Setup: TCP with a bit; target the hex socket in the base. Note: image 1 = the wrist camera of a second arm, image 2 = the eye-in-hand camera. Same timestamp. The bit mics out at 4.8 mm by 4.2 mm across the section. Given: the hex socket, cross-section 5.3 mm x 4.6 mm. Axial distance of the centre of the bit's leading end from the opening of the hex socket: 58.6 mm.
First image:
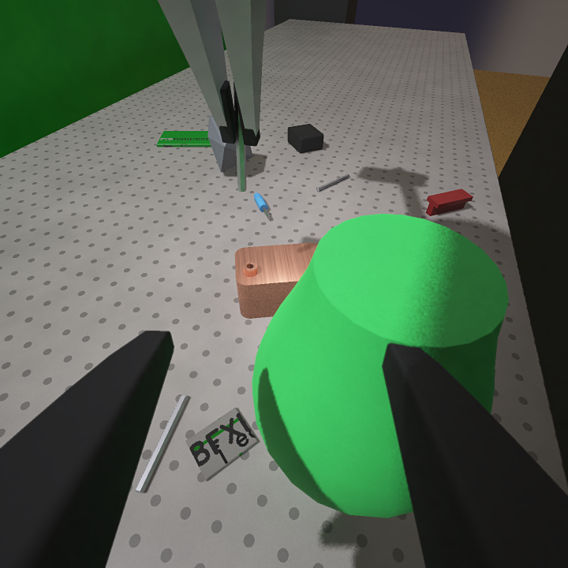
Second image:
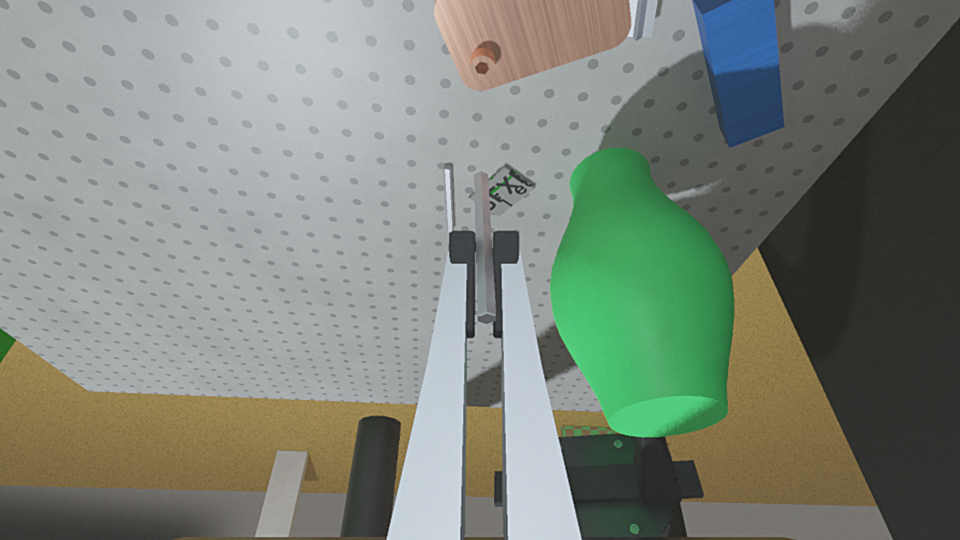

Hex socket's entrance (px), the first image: (250, 266)
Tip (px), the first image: (242, 190)
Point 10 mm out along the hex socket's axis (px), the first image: (249, 255)
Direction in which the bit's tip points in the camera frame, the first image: [-0.07, 0.73, 0.68]
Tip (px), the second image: (480, 177)
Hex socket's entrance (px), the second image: (482, 68)
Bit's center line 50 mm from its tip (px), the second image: (486, 310)
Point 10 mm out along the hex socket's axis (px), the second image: (482, 83)
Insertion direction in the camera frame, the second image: [0.00, -0.79, 0.61]
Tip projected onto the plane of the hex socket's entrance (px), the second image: (481, 72)
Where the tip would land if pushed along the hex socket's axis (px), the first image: (249, 267)

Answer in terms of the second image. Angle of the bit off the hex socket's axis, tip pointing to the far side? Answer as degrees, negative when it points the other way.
4

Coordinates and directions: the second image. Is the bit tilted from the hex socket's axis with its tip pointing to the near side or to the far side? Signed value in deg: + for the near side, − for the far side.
-4

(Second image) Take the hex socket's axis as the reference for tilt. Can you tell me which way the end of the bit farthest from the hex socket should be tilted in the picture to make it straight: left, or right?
Left

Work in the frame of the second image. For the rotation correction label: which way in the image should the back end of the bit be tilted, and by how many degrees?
Left, 2°

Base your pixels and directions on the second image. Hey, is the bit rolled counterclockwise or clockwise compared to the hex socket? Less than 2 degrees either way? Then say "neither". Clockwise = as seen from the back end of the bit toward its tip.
Clockwise

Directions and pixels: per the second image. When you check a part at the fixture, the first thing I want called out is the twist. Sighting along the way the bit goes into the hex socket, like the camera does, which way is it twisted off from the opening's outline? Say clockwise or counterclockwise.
clockwise

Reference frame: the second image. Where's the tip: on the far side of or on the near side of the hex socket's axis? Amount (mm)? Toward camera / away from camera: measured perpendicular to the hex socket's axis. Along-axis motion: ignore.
Far side, 2 mm

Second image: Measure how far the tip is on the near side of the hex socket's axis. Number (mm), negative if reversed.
-2

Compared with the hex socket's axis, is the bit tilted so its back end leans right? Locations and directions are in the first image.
Yes

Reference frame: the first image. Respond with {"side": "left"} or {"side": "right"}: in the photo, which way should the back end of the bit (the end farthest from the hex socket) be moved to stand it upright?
{"side": "left"}
